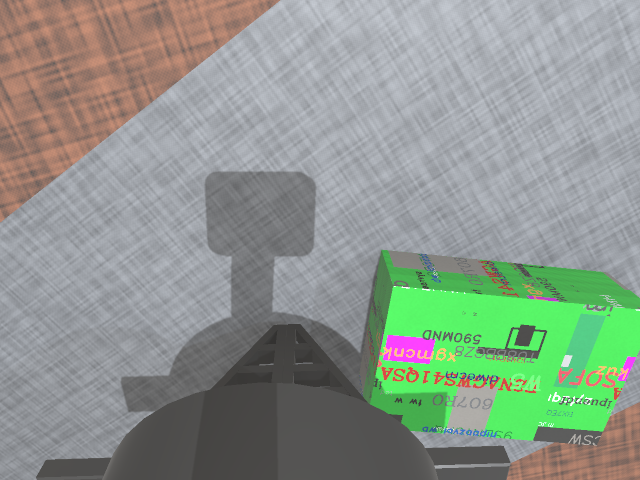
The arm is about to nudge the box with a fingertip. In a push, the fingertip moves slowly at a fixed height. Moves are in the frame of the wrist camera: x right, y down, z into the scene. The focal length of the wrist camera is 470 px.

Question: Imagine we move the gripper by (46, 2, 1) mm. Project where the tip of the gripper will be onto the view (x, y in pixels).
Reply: (406, 334)

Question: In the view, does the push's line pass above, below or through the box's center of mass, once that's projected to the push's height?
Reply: Through it

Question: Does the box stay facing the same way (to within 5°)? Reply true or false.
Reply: true

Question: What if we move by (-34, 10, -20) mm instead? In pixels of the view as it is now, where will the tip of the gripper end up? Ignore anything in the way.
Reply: (182, 371)

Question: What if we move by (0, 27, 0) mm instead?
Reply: (287, 401)

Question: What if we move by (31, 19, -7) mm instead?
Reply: (369, 385)
